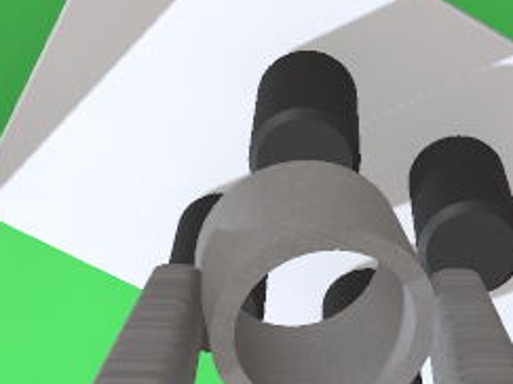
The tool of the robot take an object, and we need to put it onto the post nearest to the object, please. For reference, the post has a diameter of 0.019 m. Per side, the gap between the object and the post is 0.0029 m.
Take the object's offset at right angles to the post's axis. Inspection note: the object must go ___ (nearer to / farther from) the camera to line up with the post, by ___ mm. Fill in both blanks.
Nearer to, 2 mm

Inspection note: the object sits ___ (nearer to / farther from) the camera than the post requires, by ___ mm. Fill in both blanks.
Farther from, 2 mm

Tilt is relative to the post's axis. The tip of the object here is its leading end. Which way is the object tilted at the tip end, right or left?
Left

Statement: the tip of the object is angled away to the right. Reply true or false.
false
